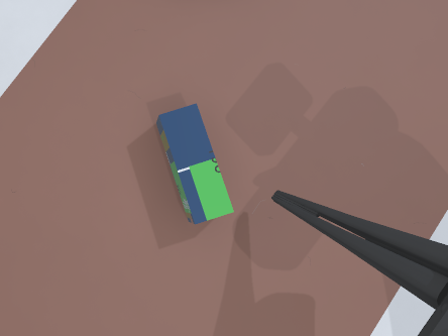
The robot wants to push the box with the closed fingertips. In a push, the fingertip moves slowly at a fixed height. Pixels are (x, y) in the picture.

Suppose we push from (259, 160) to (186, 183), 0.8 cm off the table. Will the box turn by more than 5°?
Yes
